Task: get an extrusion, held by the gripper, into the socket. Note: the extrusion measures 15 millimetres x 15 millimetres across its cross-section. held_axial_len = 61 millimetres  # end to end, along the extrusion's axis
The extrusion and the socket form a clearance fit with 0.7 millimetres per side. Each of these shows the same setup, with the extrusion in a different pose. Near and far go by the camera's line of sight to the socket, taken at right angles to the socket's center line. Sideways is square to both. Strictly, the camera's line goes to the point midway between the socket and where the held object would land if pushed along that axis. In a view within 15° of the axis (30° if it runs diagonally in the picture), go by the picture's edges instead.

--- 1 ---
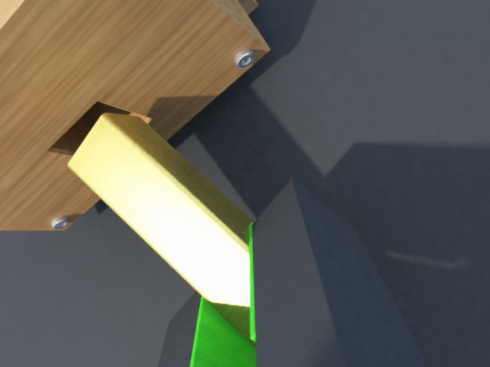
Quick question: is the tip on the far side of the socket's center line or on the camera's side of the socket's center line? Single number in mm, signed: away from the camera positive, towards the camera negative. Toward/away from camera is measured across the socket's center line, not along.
-3.5
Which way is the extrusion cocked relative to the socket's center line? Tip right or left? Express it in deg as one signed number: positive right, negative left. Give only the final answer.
-19.2
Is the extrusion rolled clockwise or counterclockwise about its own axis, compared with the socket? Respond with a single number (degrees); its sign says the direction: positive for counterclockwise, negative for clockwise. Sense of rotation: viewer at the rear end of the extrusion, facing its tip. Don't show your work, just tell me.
-1.8
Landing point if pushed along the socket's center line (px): (98, 126)

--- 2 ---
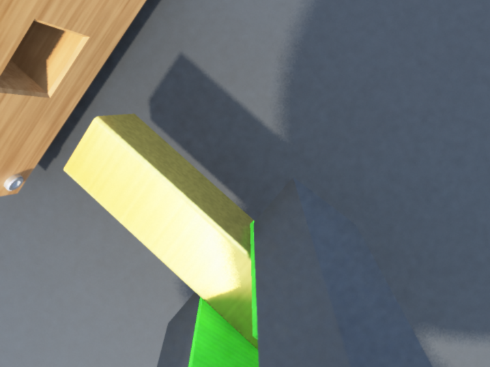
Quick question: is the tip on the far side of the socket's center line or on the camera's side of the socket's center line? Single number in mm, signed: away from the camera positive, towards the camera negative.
+4.0
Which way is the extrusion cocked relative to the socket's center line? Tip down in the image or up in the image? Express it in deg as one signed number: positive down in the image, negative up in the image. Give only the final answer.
0.0
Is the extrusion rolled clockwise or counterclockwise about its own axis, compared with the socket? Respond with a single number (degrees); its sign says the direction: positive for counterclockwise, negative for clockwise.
+5.6
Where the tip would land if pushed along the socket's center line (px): (37, 83)

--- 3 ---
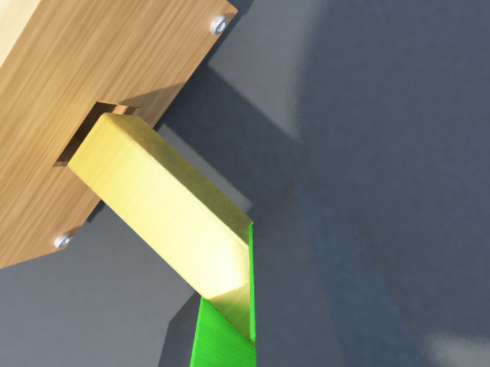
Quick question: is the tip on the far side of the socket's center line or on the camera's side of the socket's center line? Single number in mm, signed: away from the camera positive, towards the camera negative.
0.0
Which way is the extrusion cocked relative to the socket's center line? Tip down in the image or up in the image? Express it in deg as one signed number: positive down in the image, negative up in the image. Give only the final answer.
0.0
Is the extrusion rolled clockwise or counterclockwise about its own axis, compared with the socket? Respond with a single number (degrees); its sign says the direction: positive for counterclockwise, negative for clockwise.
0.0
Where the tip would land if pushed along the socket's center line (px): (100, 135)

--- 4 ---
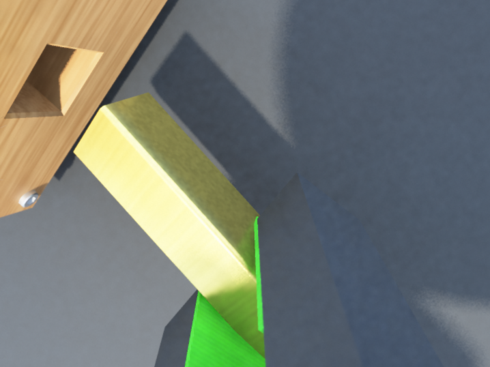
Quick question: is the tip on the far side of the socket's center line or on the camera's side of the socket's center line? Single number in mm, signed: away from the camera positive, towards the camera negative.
+3.8
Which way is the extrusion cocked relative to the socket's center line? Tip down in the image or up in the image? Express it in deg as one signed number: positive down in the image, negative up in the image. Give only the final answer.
-6.1
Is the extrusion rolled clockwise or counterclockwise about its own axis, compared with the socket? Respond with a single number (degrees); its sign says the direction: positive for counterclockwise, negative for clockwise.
+16.4
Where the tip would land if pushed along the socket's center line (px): (69, 84)

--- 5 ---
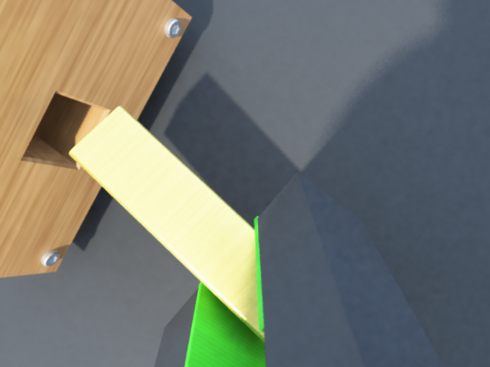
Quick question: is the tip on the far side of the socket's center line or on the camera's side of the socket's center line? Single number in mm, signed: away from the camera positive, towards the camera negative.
-3.5
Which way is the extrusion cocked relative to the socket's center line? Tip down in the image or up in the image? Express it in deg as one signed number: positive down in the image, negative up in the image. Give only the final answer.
-7.3
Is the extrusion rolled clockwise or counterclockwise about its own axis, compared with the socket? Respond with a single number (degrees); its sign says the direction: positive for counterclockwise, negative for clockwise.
-20.5
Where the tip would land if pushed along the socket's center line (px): (69, 114)

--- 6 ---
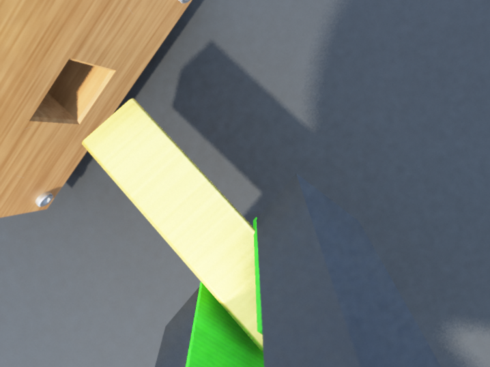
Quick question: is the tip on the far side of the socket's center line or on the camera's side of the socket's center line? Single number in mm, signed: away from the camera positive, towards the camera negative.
-4.1
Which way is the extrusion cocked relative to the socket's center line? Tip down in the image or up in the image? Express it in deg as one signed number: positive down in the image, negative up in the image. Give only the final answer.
-4.7
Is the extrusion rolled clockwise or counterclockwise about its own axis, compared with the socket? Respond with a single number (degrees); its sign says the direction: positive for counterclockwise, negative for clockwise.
-19.0
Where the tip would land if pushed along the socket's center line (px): (70, 84)

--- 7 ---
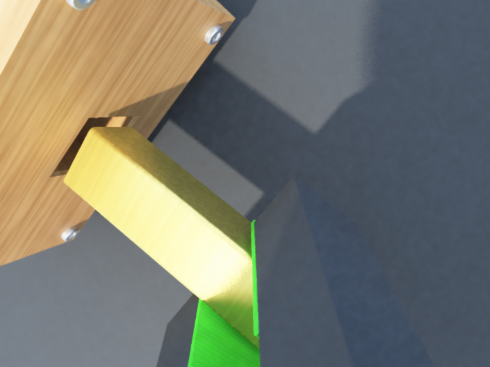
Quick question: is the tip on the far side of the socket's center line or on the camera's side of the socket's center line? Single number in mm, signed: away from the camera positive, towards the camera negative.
-1.9
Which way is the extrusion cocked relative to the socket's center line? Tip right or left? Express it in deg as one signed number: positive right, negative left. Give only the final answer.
-6.5
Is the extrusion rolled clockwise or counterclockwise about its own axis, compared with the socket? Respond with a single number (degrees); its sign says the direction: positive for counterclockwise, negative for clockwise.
-2.2
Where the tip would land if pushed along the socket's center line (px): (91, 145)

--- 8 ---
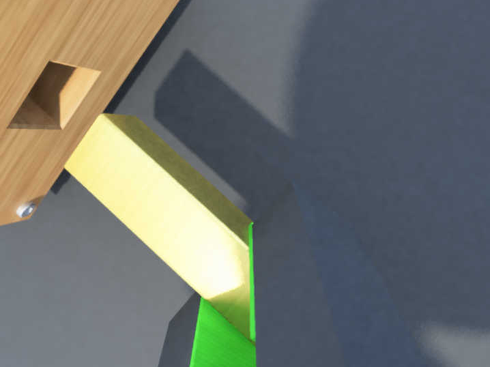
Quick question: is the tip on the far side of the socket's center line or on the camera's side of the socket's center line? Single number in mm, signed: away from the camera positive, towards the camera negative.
+0.6
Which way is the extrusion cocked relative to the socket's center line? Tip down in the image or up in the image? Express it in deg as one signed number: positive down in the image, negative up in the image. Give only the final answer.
0.0
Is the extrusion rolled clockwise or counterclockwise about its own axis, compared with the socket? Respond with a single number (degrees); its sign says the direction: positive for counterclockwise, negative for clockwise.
0.0
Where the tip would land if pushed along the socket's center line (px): (57, 99)
